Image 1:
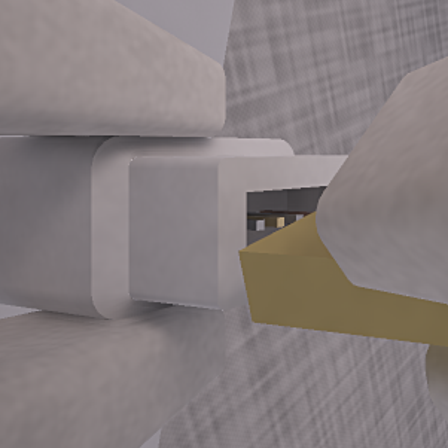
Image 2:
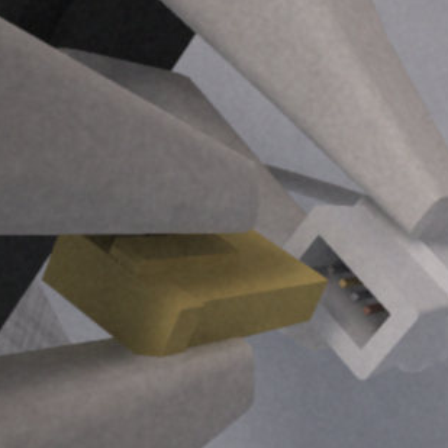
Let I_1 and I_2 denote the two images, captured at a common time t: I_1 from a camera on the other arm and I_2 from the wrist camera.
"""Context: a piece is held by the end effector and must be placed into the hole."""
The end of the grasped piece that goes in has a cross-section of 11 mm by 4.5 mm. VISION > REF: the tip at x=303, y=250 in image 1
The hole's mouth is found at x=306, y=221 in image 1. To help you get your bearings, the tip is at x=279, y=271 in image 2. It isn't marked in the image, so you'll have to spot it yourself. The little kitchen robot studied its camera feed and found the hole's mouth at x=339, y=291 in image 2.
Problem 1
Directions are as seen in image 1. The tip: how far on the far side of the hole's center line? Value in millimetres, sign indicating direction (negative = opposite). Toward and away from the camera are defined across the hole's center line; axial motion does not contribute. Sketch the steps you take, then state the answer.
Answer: Image 1: tip at x=303, y=250, hole at x=306, y=221
Image 2: tip at x=279, y=271, hole at x=339, y=291
Let g be the gap along the axis, d the offset away from image 1's camera, and s the offset downward in image 1
s ≈ 2.0 mm
In image 1 it looks 0.0 mm out along the axis: 0.76 g + 0.64 d - 0.02 s = 0.0
In image 2 it looks -3.0 mm across the axis (down is positive): 0.89 d + 0.46 s = -3.0
Solving: g = 3.8 mm, d = -4.4 mm
=> -4.4
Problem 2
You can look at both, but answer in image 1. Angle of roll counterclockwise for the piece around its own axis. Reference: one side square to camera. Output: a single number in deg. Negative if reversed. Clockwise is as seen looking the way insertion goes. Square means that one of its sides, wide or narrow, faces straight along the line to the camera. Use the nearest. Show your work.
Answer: Across its tip, its midline runs from x=297, y=218 to x=308, y=281
Square to the camera, that would run from x=307, y=216 to x=298, y=285
So it's rolled about 25° counterclockwise
=> 25
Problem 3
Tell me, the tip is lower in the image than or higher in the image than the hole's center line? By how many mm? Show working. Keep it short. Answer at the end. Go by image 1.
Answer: Tip at x=303, y=250, hole at x=306, y=221
Gap along the axis ≈ 3.7 mm
Pushed straight in, it lands at x=259, y=247
Its miss has a component of 28.4 px toward the bottom of the picture
Scale that way ≈ 14.12 px/mm
Offset = 28.4 / 14.12 = 2.0 mm
=> lower, 2.0 mm
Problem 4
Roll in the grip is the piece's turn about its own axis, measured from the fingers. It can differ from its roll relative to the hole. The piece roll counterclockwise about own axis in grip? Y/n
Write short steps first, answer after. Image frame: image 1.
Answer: Across its tip, its midline runs from x=297, y=218 to x=308, y=281
Square in the fingers, that would run from x=287, y=227 to x=317, y=271
So it's rolled about 28° clockwise
=> no
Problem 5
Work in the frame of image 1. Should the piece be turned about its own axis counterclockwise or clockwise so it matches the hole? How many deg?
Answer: clockwise, 14°
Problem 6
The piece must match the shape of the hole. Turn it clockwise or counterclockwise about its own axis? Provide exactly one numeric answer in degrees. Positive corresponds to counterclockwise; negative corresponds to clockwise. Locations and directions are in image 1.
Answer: -14
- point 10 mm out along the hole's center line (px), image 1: x=422, y=227
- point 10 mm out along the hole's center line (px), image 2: x=268, y=303
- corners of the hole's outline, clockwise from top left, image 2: x=318, y=234, x=391, y=314, x=360, y=350, x=290, y=269
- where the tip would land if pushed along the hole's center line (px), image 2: x=304, y=268
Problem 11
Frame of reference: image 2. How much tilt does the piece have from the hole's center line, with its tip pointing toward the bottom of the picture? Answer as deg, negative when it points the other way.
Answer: -1
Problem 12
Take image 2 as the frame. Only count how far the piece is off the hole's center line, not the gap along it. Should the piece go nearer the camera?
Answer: Yes
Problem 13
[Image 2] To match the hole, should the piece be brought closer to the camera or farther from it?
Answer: Closer
